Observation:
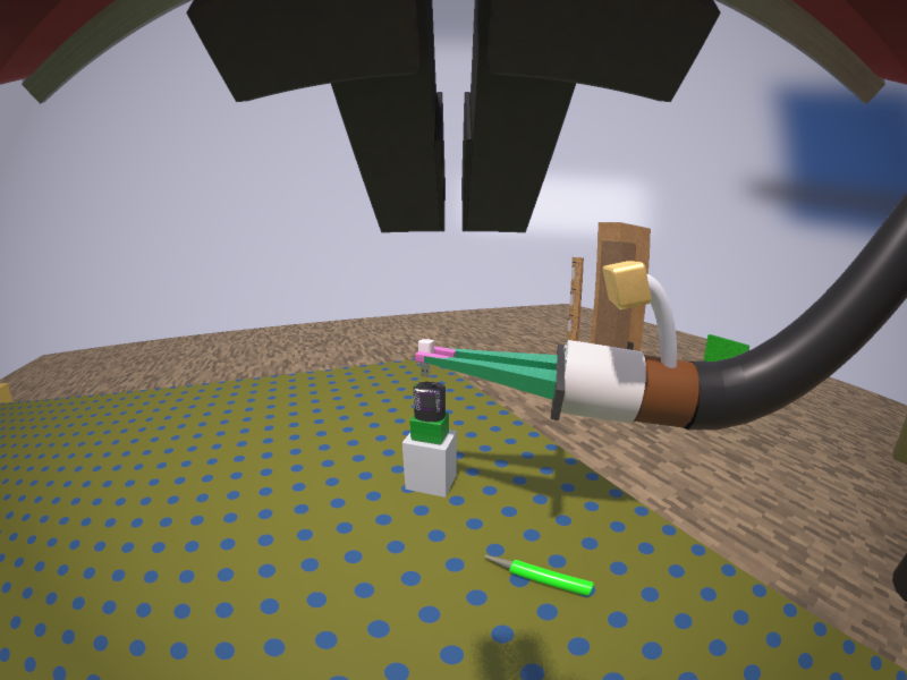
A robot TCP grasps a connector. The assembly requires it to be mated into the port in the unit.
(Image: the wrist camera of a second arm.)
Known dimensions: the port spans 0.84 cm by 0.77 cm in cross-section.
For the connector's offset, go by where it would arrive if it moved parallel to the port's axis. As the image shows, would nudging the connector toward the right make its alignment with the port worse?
No
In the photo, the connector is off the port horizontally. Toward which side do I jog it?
The right side
